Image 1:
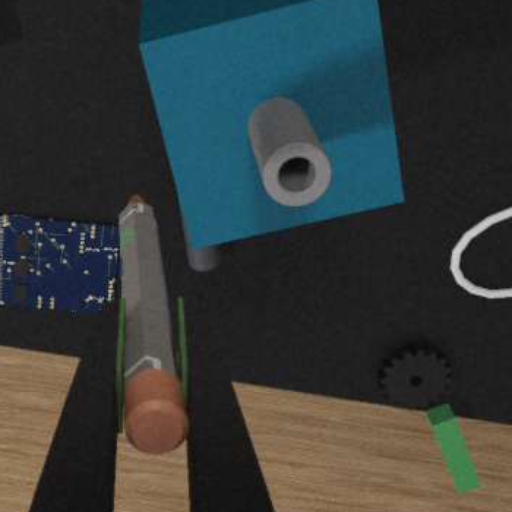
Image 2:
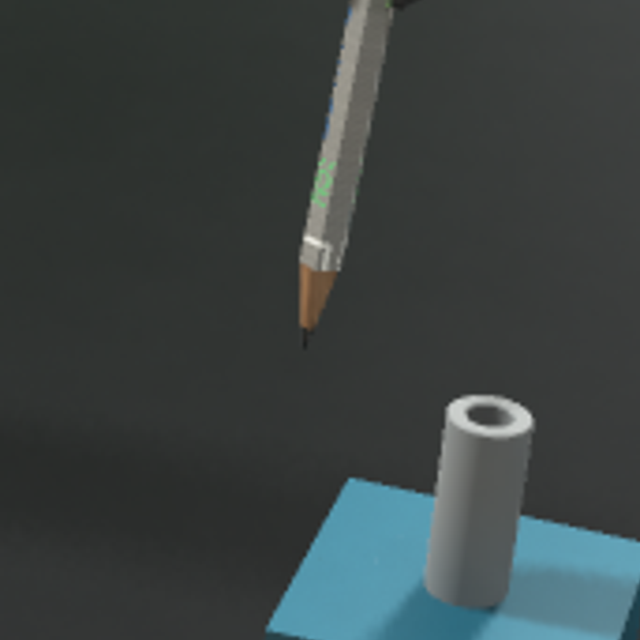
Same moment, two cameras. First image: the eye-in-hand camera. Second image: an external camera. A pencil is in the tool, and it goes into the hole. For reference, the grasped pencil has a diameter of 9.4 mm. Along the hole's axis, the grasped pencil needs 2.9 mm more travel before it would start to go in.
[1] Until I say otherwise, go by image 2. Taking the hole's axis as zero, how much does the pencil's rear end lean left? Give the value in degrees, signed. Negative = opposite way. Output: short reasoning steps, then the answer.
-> Leading end at [304, 346]
50 mm back along its center line: [348, 126]
If it were straight, that would be at [329, 127]
The difference has a component of 18.1 px right
At about 4.89 px/mm, that's 18.1 / 4.89 = 3.7 mm
Its rear end leans asin(3.7 / 50) = 4° that way, so its leading end points left
=> -4
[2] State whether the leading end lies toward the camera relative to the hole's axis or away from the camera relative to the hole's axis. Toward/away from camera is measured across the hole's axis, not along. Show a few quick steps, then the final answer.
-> Image 2: leading end at [304, 346], hole at [490, 415]
Image 1: leading end at [135, 194], hole at [297, 175]
Let g be the gap along the axis, d the offset away from image 2's camera, and s the offset to the right in image 2
s ≈ -40.4 mm
In image 2 it looks 8.5 mm out along the axis: 0.89 g + 0.46 d + 0.02 s = 8.5
In image 1 it looks -11.9 mm out along the axis: 0.4 g - 0.92 d = -11.9
Solving: g = 3.1 mm, d = 14.3 mm
=> away
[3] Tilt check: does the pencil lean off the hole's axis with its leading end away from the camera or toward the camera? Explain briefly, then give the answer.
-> If it were straight, the pencil would be seen about 63° from end-on
It's seen about 66° from end-on
Its rear end leans 66 - 63 = 3° away from the camera, so its leading end points toward the camera
=> toward
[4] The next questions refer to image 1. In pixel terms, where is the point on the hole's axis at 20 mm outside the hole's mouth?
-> [310, 206]
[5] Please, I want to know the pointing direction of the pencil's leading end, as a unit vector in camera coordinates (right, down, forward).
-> [-0.05, -0.38, 0.92]
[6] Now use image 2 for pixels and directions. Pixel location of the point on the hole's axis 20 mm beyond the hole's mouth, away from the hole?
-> [502, 328]
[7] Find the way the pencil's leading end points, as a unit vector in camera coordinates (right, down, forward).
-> [-0.19, 0.91, 0.37]
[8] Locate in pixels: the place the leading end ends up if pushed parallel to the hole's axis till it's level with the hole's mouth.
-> [302, 359]
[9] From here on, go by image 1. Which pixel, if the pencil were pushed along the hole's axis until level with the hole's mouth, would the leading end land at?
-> [135, 189]
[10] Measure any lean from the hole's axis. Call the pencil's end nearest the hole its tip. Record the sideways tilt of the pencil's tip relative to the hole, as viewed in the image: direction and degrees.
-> Left, 3°
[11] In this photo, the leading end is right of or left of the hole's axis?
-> left
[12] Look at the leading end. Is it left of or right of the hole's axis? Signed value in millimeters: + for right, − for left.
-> -42.5
